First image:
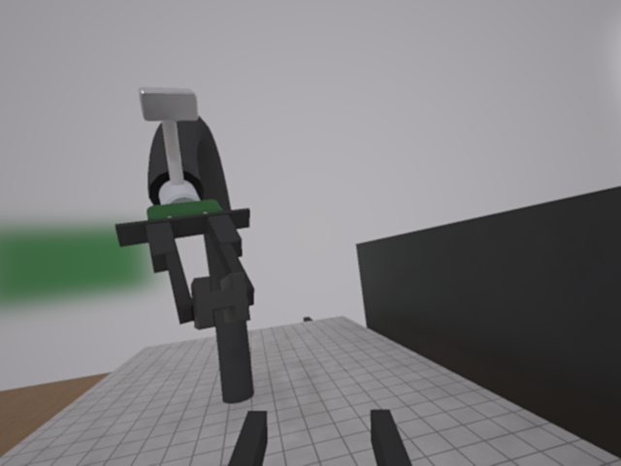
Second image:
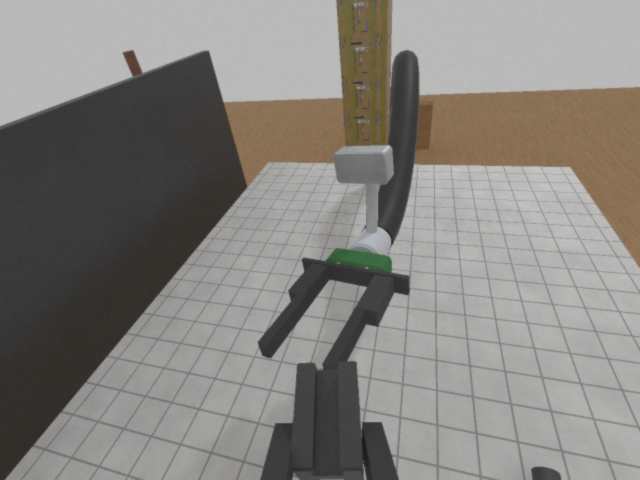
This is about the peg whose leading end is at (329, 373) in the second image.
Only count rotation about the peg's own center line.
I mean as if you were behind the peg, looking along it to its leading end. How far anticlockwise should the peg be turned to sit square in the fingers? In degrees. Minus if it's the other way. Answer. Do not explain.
-5.2
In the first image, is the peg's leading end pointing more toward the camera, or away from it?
Toward
